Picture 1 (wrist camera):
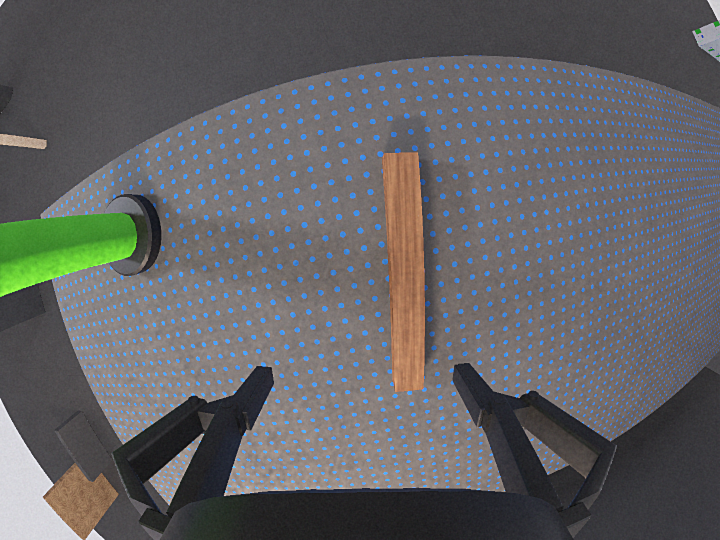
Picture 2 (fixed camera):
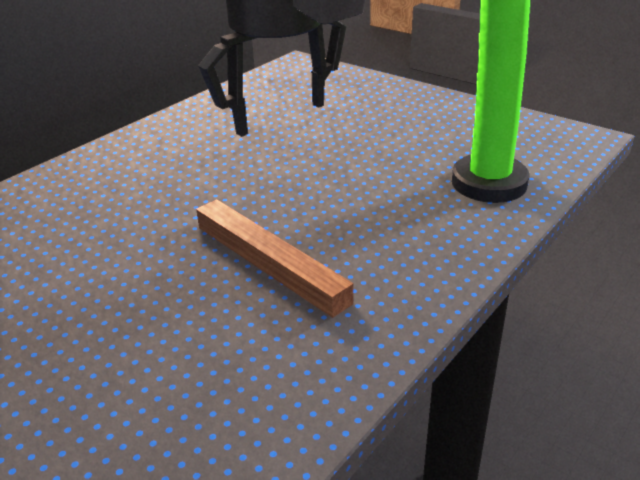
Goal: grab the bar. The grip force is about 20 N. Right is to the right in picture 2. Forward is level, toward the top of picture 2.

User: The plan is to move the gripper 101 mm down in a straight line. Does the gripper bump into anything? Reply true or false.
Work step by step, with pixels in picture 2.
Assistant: Path of the gripper's tip: (281, 119) to (287, 207)
Height above the table: 144 mm to 44 mm
Nothing is in the way.
Answer: false
